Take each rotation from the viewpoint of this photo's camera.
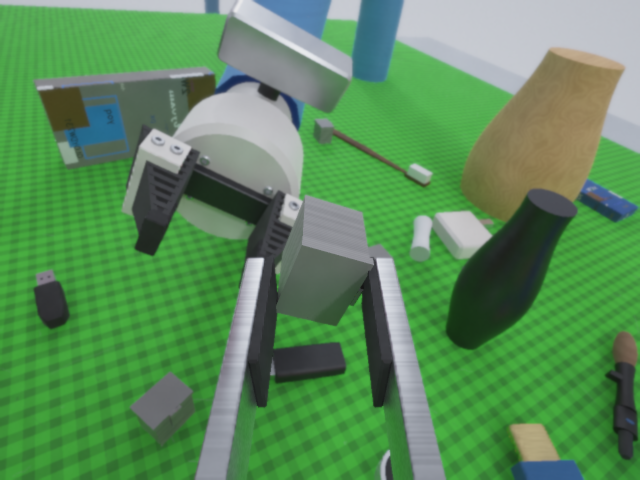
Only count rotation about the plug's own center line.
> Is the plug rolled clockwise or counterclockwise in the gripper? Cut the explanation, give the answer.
clockwise
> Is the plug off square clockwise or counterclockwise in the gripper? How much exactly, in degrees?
clockwise, 20 deg
